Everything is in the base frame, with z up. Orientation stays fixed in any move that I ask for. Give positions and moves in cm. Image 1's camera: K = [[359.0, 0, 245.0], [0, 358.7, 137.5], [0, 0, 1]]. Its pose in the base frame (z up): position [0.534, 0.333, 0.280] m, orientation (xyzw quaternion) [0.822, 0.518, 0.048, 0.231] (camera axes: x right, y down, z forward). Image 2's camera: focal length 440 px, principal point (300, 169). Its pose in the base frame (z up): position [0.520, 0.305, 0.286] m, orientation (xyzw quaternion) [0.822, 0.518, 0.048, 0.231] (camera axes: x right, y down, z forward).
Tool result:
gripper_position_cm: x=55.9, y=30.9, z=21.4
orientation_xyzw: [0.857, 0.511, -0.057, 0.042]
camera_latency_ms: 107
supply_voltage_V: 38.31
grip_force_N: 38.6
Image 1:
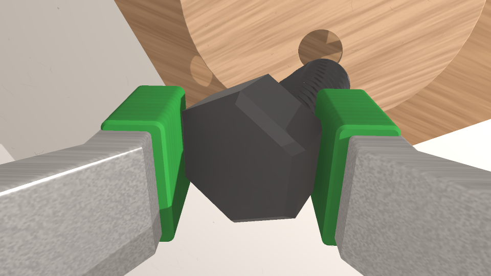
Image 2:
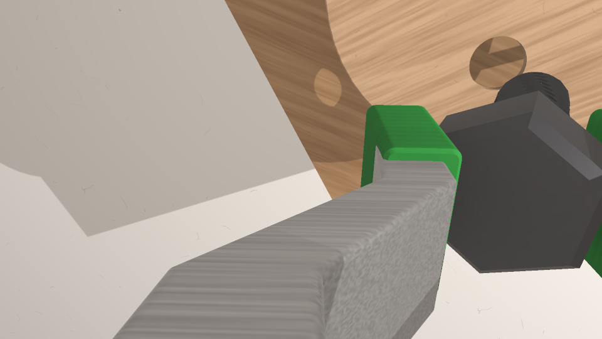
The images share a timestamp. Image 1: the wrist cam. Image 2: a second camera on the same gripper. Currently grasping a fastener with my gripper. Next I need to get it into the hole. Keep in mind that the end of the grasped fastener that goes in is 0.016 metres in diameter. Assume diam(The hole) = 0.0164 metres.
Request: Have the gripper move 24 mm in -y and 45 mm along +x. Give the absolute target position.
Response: x=60.4, y=28.5, z=21.4
